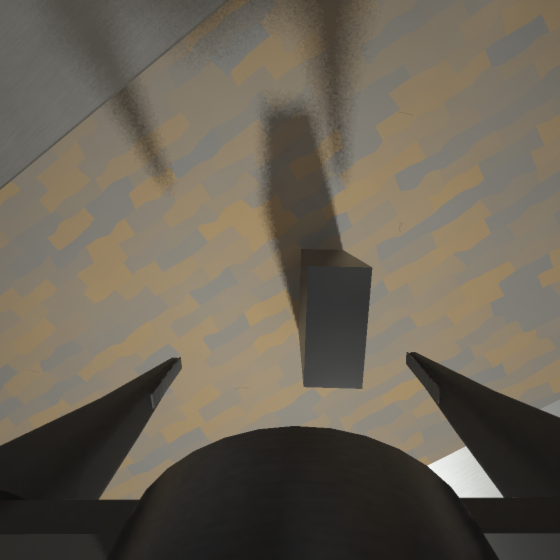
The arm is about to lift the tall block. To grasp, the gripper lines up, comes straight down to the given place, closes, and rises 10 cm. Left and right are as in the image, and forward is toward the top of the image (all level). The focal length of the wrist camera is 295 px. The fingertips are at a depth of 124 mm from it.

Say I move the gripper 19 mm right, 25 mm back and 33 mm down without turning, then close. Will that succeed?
No

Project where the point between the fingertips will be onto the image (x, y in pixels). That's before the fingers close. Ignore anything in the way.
(325, 374)

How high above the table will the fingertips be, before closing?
32 mm
